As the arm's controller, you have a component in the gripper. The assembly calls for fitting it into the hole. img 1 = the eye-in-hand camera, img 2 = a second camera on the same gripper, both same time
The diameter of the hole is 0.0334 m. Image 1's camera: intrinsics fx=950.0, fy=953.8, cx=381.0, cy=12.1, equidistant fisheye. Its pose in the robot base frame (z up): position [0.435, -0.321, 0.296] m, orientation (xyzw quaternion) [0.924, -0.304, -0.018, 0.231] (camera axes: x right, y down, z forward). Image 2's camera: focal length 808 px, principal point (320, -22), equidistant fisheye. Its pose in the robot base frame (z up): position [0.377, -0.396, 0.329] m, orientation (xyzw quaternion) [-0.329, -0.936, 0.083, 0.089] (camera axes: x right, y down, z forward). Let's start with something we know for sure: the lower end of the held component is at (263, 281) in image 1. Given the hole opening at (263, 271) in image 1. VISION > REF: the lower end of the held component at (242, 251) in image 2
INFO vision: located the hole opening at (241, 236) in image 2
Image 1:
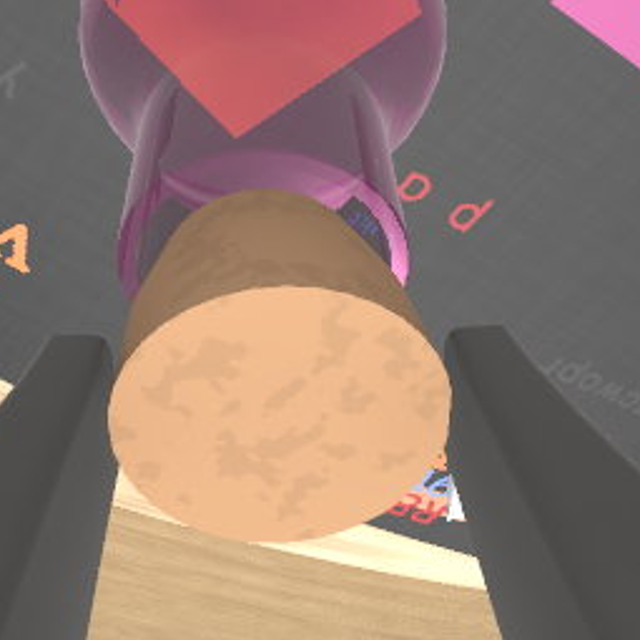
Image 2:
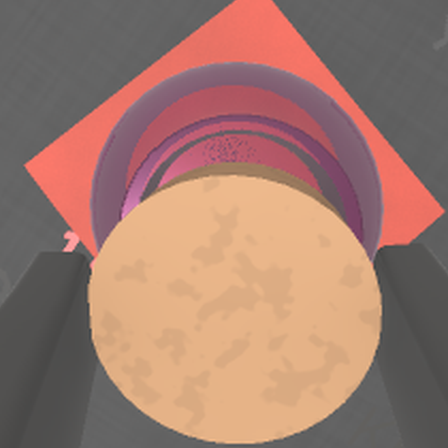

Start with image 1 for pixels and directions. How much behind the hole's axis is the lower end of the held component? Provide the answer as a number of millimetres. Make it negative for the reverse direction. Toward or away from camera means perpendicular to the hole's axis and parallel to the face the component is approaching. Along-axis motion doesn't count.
-2
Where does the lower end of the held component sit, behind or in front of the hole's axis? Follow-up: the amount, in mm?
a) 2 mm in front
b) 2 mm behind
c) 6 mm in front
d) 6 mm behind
a
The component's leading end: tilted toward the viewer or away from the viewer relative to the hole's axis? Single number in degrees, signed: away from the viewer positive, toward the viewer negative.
10
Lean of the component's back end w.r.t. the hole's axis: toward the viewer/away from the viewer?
Toward
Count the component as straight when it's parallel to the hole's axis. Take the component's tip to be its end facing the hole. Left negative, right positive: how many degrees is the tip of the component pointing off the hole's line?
-3°
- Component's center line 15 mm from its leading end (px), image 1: (272, 352)
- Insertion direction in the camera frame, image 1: [-0.11, -0.44, 0.89]
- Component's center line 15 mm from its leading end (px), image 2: (237, 282)
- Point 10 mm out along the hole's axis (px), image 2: (242, 243)
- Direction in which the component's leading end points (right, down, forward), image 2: [-0.06, 0.05, 1.00]
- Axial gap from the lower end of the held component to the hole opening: 4 mm
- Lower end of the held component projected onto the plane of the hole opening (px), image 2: (241, 248)
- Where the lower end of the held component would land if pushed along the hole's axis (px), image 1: (263, 260)
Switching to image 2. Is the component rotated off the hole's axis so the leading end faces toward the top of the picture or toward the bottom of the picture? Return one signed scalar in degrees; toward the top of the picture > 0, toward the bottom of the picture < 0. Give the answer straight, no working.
10
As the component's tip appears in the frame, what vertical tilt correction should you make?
Tip tilted down
